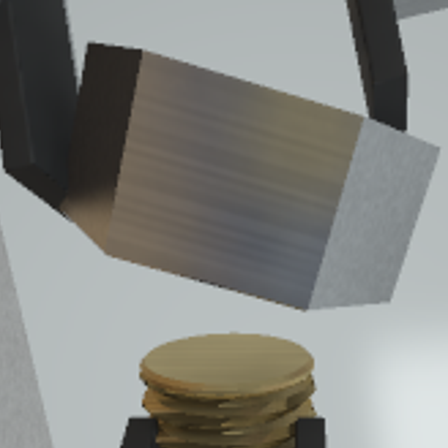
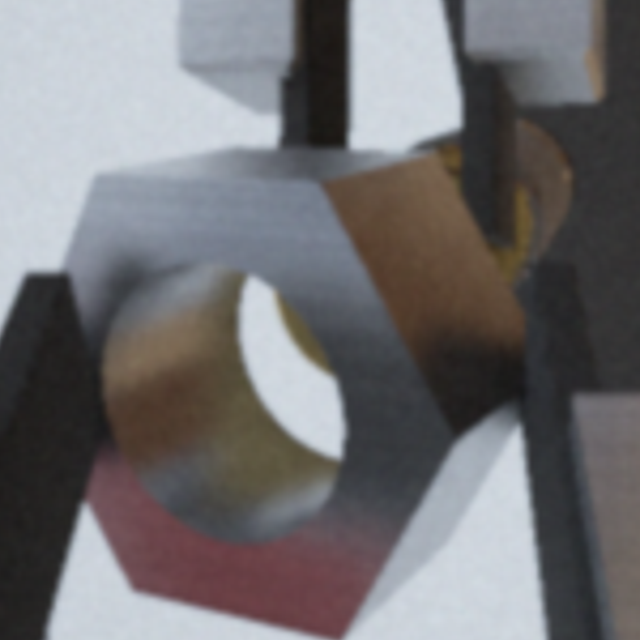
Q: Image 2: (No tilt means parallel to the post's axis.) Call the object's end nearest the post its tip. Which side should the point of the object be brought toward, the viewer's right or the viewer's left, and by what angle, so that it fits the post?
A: The viewer's left, 16°
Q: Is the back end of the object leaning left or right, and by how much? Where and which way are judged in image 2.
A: Left, 16°
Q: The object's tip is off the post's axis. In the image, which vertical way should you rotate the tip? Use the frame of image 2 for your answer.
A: Down
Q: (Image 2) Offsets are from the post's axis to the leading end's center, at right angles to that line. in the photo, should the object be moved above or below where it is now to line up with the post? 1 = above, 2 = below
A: 1
